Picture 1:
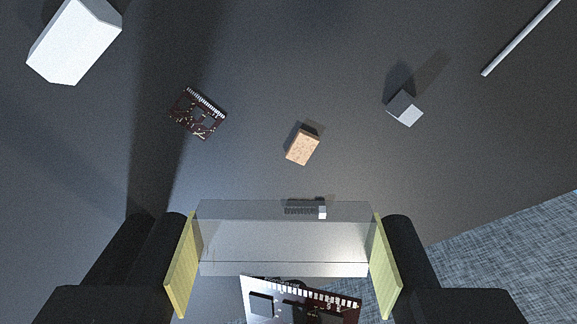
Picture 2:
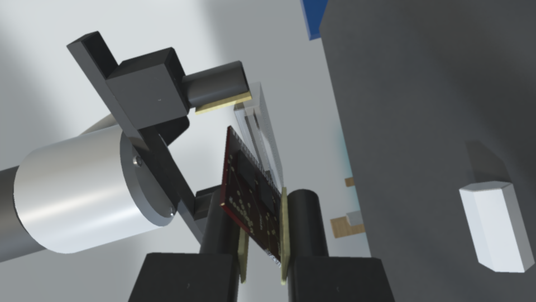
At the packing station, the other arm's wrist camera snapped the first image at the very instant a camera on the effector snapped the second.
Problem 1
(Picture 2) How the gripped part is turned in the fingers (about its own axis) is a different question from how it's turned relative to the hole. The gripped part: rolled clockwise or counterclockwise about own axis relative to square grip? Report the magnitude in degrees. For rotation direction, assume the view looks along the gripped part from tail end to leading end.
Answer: 30 deg counterclockwise
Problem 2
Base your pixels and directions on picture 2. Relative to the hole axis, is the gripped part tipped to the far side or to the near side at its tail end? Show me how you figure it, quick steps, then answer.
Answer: Leading end at [259, 166]
30 mm back along its center line: [263, 224]
If it were straight, that would be at [257, 226]
The difference has a component of 2.4 px to the near side
At about 1.86 px/mm, that's 2.4 / 1.86 = 1.3 mm
Its tail end leans asin(1.3 / 30) = 2° that way, so its leading end points to the far side
=> Near side
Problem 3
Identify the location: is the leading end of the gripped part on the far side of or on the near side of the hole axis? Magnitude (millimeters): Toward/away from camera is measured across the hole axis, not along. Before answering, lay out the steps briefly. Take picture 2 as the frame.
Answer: Picture 2: leading end at [259, 166], hole at [262, 159]
Picture 1: leading end at [298, 286], hole at [283, 264]
Let g be the gap along the axis, d the offset away from picture 2's camera, and s the offset to the right in picture 2
s ≈ -1.3 mm
In picture 2 it looks 3.0 mm out along the axis: 0.64 g + 0.77 d + 0.01 s = 3.0
In picture 1 it looks 5.4 mm across the axis (right is positive): -0.97 d - 0.25 s = 5.4
Solving: g = 11.0 mm, d = -5.2 mm
=> 5.2 mm to the near side
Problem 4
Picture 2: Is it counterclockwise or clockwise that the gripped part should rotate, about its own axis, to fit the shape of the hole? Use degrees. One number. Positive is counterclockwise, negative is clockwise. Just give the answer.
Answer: -15
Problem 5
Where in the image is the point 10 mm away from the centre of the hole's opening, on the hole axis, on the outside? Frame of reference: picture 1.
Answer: [283, 284]
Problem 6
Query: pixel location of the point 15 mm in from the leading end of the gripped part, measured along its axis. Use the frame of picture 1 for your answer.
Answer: [297, 309]
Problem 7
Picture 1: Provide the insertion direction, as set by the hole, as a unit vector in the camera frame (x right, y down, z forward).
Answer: [0.02, -0.89, -0.46]
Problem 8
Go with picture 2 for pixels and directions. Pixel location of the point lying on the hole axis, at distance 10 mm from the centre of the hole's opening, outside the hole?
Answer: [262, 174]
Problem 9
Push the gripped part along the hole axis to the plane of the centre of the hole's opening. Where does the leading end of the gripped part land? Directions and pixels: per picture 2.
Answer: [259, 150]
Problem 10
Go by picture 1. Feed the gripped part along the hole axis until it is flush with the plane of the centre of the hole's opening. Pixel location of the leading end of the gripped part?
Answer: [299, 264]
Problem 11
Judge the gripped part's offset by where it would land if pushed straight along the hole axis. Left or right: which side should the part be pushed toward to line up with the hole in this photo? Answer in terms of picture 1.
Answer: left
